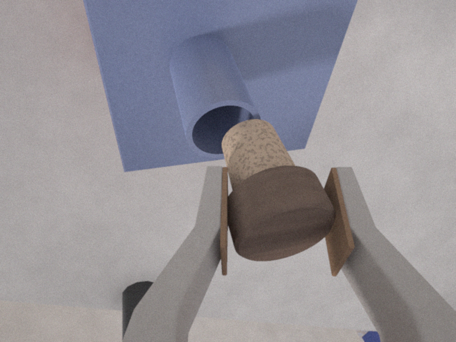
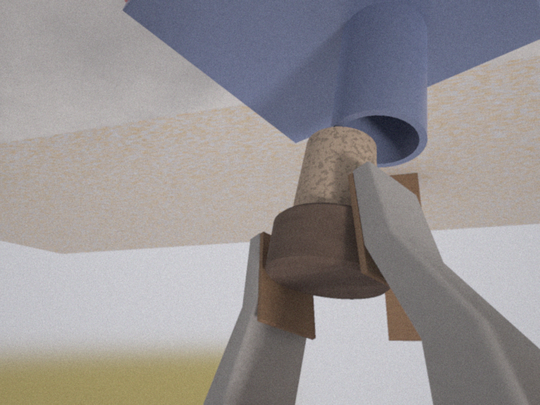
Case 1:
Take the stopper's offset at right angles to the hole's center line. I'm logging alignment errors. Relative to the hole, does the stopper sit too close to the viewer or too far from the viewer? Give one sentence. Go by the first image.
It sits too far from the viewer.
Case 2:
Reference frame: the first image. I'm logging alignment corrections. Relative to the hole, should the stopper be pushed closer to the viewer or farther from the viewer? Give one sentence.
It should be pushed closer to the viewer.
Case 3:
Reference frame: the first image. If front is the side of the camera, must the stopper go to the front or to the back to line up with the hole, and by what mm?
To the front, 7 mm.
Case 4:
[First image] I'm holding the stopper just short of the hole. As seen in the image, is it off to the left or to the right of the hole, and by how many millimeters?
To the right, 7 mm
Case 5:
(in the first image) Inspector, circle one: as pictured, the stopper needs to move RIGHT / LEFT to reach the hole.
Left
